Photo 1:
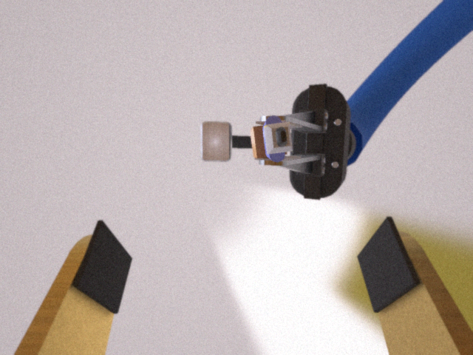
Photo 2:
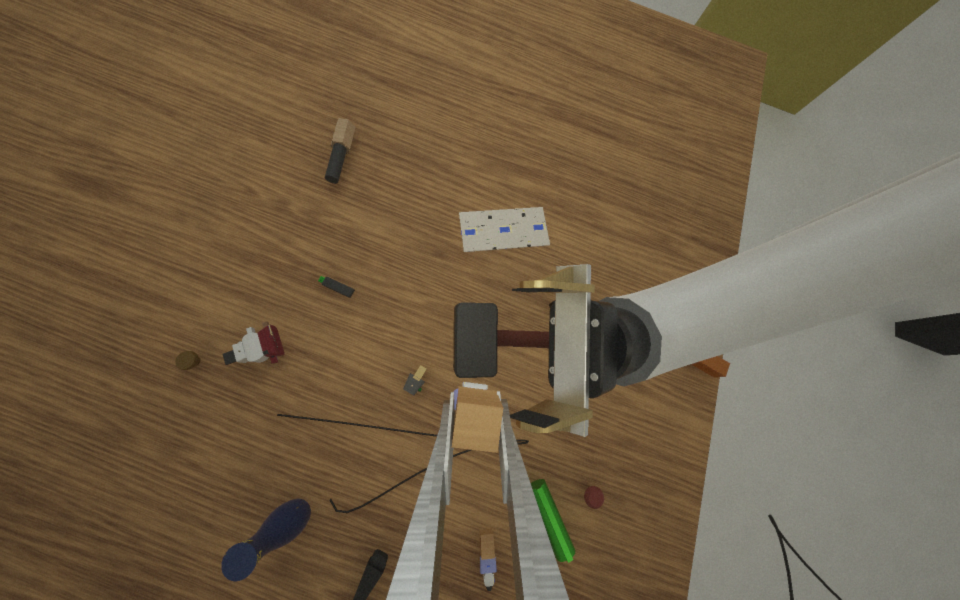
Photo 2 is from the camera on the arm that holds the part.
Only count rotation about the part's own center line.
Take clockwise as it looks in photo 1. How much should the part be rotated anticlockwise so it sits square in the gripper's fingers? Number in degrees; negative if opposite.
-8
